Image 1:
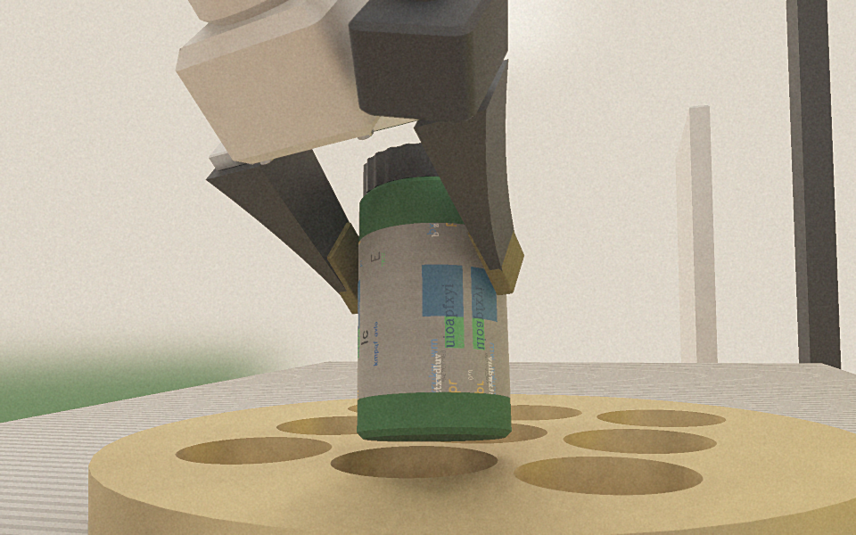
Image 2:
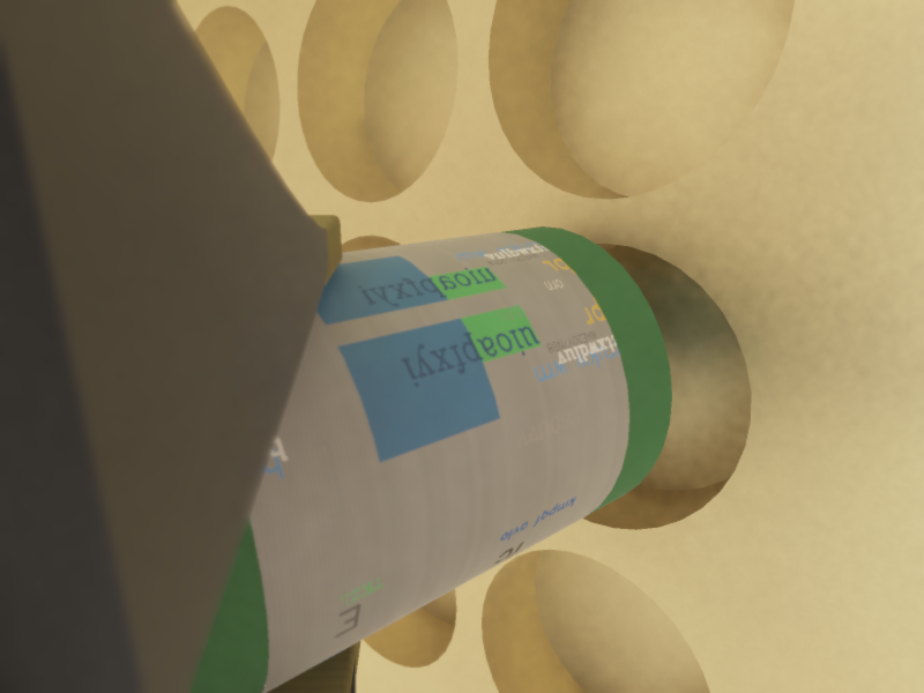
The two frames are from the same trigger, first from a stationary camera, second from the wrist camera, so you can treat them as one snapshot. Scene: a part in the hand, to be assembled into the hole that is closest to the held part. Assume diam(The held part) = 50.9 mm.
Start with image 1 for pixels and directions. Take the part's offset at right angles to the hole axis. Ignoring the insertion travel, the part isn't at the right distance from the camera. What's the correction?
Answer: Bring it closer to the camera.
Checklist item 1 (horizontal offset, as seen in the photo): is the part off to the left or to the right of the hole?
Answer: Right
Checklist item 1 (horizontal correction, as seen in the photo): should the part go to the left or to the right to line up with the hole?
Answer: Left
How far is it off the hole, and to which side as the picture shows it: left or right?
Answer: 6.6 mm to the right
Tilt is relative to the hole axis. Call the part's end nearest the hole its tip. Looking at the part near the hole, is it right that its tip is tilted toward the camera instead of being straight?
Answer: Yes
